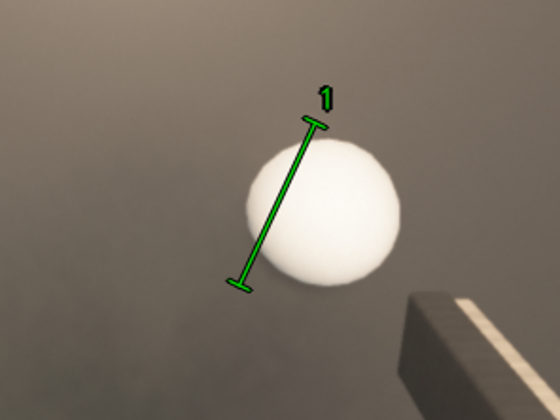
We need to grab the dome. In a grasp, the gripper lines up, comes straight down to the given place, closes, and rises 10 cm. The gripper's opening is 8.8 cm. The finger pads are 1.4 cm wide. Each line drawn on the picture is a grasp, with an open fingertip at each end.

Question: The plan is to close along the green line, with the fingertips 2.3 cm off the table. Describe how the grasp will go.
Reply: It slips out as the fingers close.
